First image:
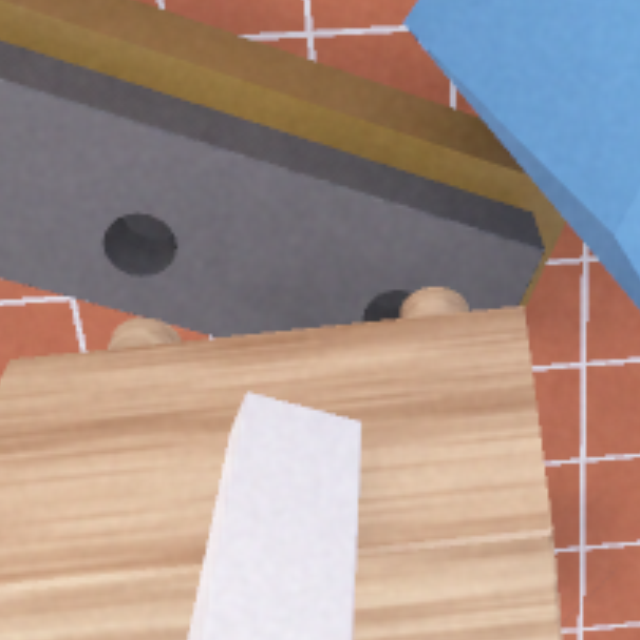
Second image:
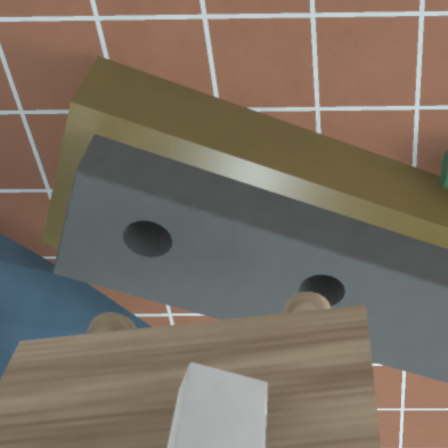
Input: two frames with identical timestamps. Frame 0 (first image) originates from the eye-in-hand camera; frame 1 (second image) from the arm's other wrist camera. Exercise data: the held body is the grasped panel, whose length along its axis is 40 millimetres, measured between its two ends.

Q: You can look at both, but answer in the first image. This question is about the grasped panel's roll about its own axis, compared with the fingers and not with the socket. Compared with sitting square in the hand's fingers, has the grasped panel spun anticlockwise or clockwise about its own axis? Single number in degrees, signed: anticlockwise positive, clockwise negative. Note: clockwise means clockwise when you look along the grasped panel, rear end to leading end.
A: 28
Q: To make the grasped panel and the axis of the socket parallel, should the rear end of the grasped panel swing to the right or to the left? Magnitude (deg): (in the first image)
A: 1° right
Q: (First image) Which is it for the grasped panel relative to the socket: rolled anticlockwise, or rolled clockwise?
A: Anticlockwise
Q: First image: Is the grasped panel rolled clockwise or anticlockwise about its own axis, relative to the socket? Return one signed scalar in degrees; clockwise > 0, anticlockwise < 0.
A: -28
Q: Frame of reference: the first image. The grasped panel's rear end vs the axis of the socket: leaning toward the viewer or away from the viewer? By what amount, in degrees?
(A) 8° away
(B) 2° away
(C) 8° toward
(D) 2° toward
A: A
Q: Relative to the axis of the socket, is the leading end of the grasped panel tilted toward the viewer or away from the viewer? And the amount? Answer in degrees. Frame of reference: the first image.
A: 8° toward
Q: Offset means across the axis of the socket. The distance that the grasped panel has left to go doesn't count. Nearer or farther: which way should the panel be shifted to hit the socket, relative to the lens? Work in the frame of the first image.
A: Farther
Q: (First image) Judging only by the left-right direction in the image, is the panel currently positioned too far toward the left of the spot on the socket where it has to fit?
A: No
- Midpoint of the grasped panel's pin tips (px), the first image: (291, 326)
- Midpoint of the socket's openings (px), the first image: (272, 283)
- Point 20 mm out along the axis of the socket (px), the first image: (258, 372)
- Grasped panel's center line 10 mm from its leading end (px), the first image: (282, 384)
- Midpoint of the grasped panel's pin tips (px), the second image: (210, 318)
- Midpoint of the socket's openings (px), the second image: (237, 266)
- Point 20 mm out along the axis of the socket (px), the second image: (222, 349)
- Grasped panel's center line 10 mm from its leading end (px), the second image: (203, 358)
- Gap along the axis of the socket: 12.2 mm
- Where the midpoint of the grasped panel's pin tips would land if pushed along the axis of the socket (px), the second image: (220, 269)
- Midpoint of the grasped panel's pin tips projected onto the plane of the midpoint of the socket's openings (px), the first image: (297, 275)
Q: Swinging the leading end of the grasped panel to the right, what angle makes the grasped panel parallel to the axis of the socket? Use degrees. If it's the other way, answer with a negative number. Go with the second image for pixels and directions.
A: 1
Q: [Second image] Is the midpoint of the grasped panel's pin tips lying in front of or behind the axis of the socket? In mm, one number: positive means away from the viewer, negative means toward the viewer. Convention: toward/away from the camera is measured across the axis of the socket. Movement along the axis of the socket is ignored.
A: 1.7
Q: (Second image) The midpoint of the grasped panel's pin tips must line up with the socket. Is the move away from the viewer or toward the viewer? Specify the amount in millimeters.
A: 1.7 mm toward
